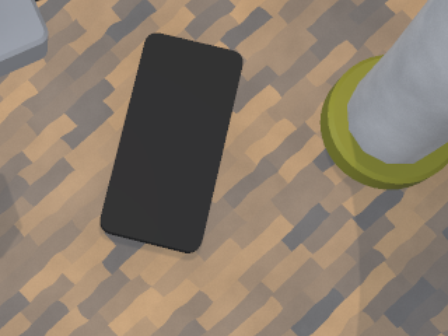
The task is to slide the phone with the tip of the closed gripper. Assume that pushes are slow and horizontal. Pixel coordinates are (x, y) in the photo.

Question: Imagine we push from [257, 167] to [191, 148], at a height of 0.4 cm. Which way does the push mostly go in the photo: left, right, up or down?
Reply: left

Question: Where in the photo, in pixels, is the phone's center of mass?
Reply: [172, 141]

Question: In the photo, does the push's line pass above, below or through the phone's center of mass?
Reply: Through it

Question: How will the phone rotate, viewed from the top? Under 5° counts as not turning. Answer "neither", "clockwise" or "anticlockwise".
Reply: neither
